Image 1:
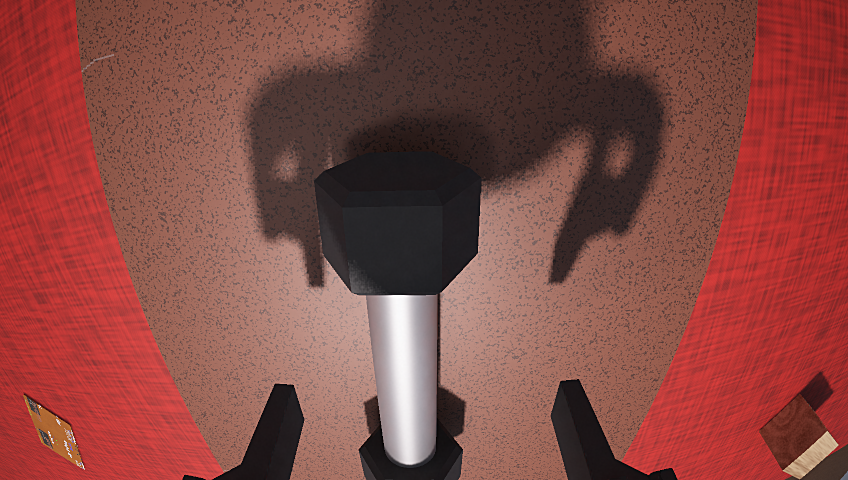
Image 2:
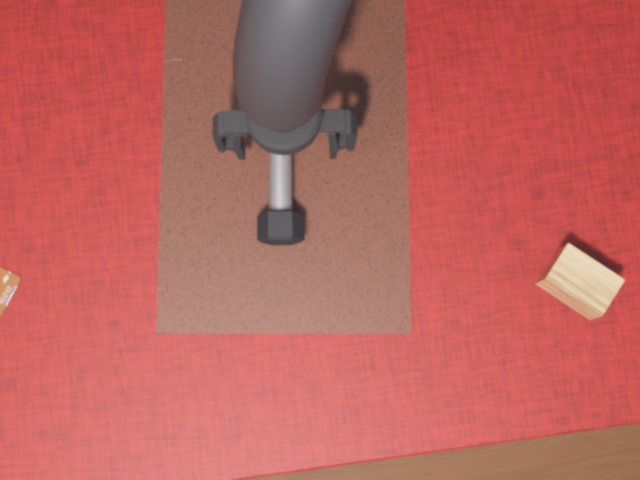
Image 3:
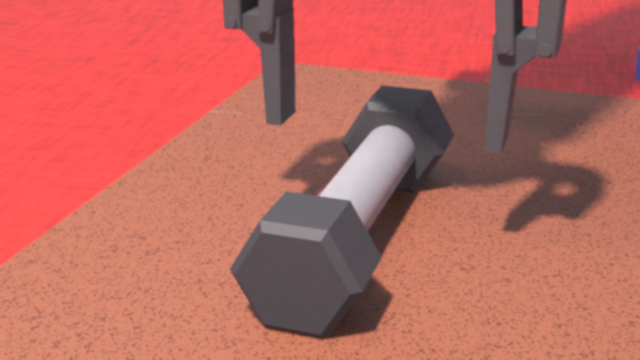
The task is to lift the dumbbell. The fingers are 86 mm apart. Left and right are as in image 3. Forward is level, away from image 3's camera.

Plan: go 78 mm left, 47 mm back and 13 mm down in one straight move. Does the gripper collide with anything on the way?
Yes
